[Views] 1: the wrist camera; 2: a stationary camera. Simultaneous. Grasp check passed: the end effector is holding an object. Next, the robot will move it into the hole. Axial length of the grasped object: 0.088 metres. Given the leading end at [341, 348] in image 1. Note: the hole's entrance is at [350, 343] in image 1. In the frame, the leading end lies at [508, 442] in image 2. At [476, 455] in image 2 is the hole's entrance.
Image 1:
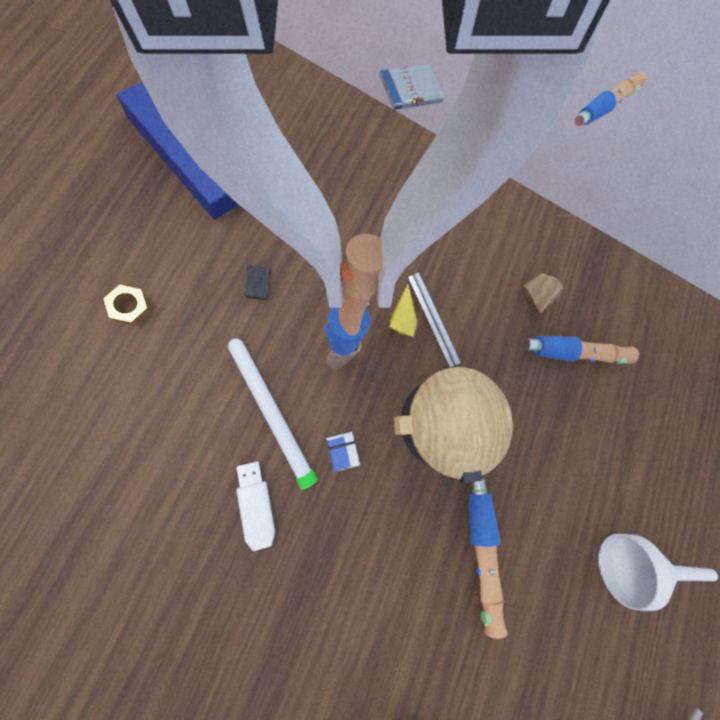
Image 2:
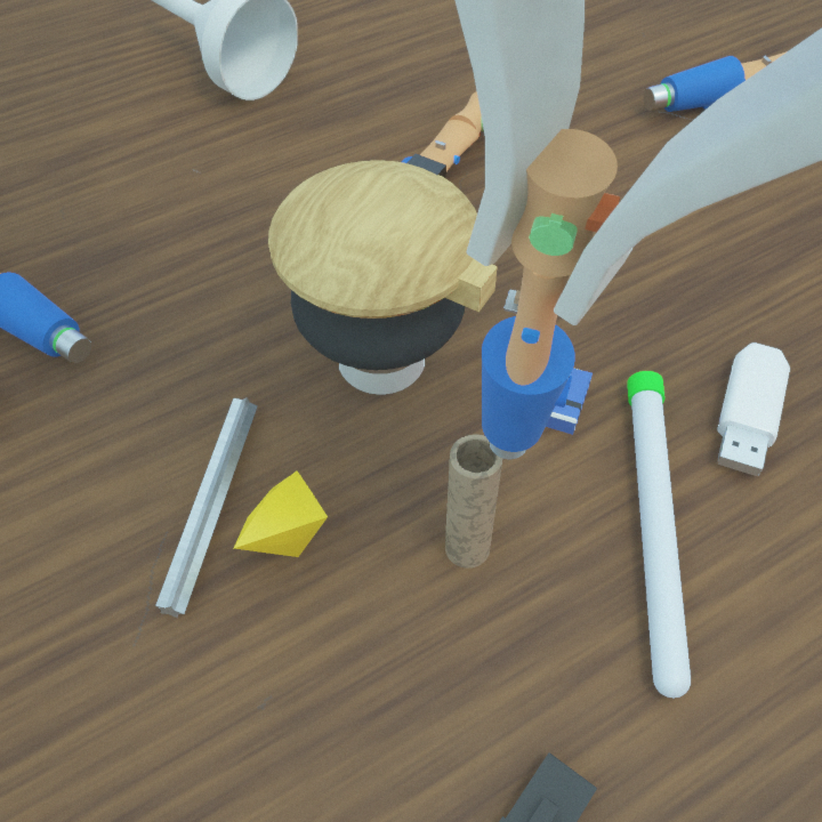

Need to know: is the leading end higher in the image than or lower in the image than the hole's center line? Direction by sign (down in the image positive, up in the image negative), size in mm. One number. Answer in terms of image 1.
4
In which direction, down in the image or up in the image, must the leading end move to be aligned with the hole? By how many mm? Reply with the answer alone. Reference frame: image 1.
up, 4 mm
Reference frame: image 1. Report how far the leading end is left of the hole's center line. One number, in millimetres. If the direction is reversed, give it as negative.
6
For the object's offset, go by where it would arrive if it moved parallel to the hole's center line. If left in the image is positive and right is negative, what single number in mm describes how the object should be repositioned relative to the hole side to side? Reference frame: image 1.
-6 mm
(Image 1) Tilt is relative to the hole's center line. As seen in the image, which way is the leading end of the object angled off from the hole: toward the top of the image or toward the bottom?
bottom
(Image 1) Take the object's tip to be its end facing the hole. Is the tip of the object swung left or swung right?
It's swung right.
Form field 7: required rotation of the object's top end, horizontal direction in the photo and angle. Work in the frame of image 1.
Right, 5°
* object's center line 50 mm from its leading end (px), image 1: [352, 307]
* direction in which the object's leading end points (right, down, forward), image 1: [-0.13, 0.29, 0.95]
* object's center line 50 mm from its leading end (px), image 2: [536, 318]
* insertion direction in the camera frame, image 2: [0.01, 0.59, 0.80]
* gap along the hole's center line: 5 mm
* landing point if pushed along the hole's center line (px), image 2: [506, 455]
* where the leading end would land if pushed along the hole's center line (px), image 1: [339, 350]
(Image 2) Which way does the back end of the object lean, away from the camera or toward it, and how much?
Toward the camera, 8 degrees.
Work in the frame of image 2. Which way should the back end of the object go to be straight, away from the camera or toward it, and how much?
Away from the camera, 8 degrees.
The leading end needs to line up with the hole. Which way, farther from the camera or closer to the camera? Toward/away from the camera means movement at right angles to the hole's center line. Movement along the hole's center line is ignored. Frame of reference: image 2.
closer
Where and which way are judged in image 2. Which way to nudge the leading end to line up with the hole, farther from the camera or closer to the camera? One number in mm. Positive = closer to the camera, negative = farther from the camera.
1
